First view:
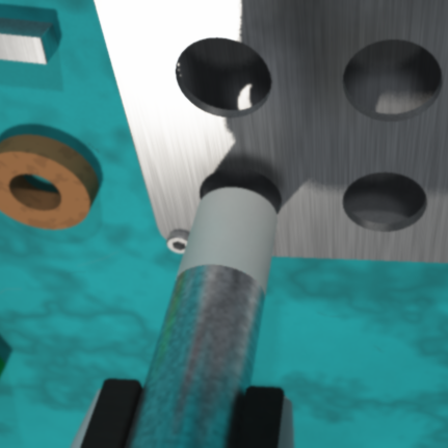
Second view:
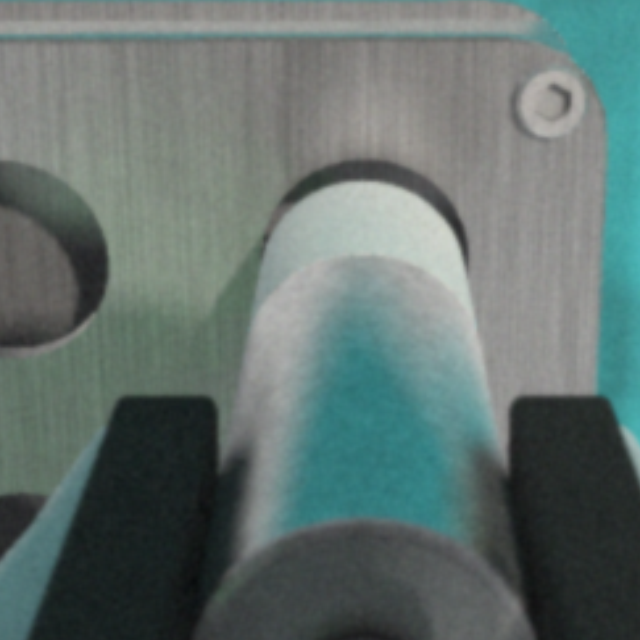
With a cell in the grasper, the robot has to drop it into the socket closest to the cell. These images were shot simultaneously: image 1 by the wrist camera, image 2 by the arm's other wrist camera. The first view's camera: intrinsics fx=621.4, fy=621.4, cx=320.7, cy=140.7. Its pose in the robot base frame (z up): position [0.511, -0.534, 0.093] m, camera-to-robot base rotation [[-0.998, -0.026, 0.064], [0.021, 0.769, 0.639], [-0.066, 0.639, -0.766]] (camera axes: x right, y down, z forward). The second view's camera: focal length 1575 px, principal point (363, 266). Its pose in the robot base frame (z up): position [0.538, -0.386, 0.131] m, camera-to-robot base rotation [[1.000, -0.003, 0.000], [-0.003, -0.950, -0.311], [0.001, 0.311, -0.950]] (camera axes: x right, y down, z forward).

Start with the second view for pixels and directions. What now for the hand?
It's lined up and straight, so guide it straight in.
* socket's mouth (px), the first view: (240, 198)
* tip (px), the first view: (237, 215)
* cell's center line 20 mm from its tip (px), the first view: (221, 287)
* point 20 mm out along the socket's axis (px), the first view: (224, 266)
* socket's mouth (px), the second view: (365, 260)
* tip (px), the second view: (362, 278)
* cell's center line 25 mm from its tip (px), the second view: (363, 383)
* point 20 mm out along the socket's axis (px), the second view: (365, 336)
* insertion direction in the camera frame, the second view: [0.00, -0.31, 0.95]
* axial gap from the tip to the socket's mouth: 5 mm
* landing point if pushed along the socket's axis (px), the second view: (362, 260)
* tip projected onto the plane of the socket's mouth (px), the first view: (241, 198)
